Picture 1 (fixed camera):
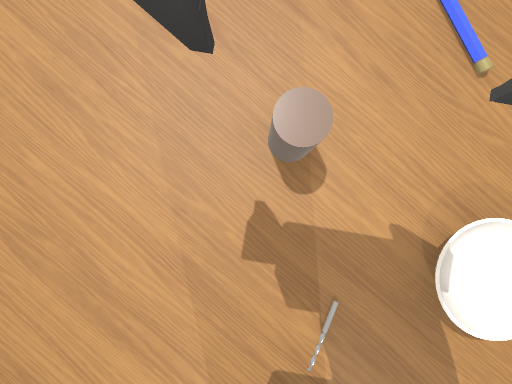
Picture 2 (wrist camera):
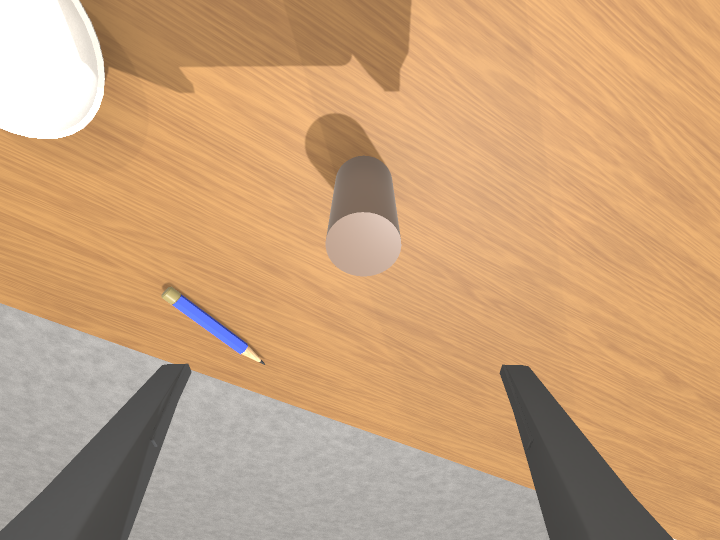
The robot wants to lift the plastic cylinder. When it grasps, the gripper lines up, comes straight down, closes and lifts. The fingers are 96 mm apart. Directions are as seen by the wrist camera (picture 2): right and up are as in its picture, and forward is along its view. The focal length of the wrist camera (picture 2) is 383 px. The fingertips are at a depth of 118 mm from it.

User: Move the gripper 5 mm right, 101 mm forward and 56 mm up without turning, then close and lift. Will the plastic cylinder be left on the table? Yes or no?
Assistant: No
